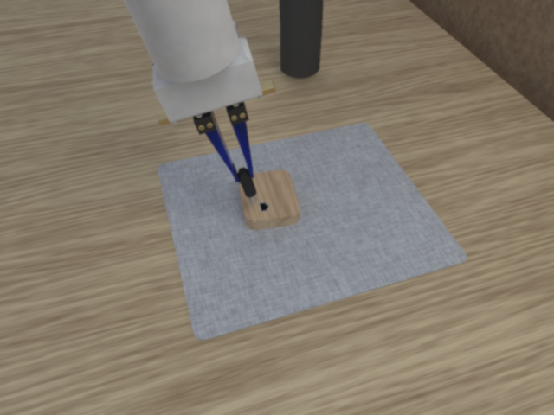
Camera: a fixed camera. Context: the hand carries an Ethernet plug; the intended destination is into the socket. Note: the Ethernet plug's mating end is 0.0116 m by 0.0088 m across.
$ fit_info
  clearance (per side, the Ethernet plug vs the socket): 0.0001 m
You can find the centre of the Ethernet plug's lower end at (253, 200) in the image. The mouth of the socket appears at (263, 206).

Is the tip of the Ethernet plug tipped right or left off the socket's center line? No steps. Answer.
right
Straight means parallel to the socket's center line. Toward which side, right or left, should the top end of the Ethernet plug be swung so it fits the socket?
right
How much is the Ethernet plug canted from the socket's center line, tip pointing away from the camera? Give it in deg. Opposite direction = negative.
2.7
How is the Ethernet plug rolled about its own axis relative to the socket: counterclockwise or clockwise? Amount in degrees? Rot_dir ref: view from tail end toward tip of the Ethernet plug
Can't tell exactly from this view: somewhere between 9.0 deg clockwise and 23.0 deg counterclockwise. A closer look or another angle would help.
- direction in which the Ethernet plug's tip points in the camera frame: [0.19, 0.62, 0.76]
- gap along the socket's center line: 13 mm
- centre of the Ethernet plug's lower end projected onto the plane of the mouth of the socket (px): (254, 208)
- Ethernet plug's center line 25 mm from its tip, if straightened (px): (253, 185)
